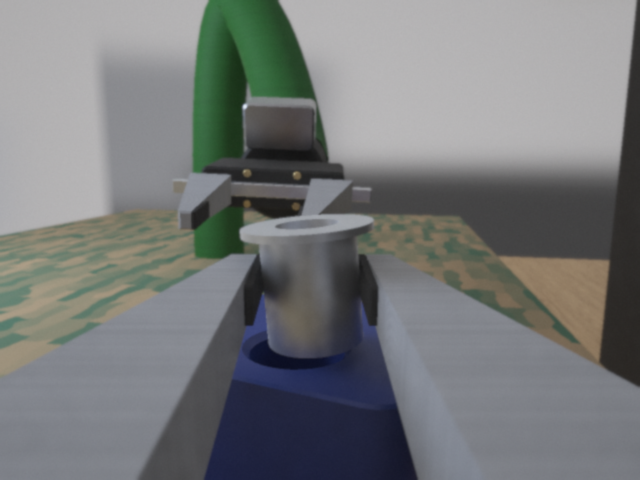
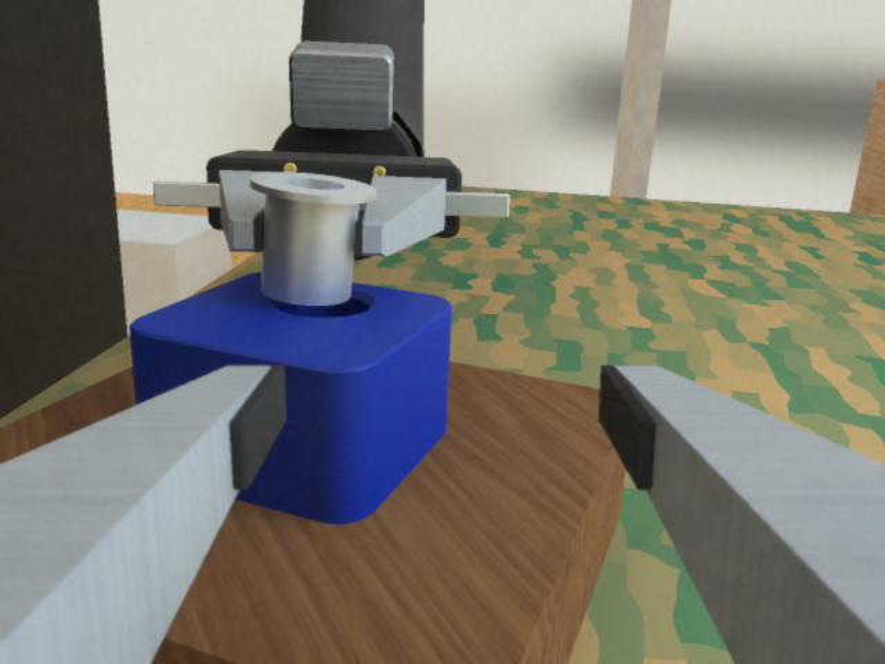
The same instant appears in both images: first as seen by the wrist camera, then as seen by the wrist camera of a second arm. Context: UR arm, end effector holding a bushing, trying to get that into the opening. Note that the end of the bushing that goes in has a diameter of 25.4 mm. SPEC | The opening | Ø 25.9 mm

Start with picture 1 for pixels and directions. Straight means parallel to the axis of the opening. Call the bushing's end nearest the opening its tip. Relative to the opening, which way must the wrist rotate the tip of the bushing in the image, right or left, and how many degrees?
Left, 5 degrees
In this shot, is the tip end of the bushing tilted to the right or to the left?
It's tilted to the right.
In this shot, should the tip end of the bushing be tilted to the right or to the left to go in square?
It should be tilted to the left.
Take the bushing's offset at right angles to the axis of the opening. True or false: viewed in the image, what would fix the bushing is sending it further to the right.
False
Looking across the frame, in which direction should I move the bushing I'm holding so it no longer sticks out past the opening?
To the left.
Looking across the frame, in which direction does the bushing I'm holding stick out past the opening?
To the right.
